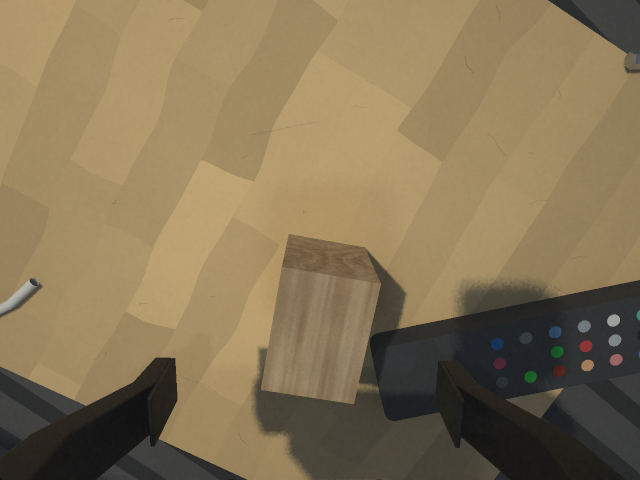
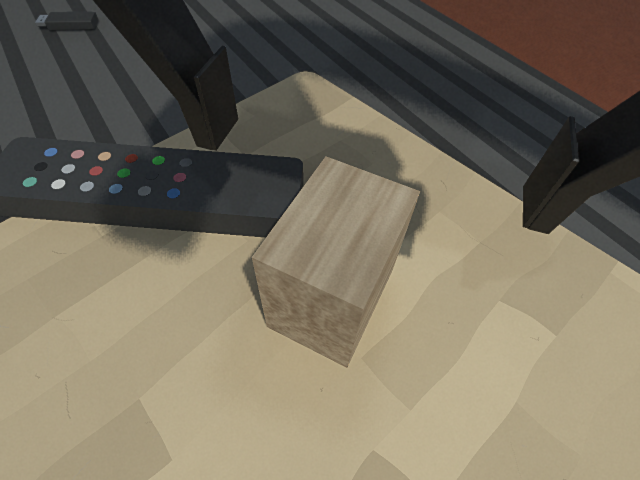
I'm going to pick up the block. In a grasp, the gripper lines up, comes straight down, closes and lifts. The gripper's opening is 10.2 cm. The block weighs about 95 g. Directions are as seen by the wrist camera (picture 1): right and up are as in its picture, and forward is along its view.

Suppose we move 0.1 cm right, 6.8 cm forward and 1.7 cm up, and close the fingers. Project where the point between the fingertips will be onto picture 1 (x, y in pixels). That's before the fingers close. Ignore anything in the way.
[313, 310]

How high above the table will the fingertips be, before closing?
1.6 cm

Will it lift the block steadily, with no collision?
Yes
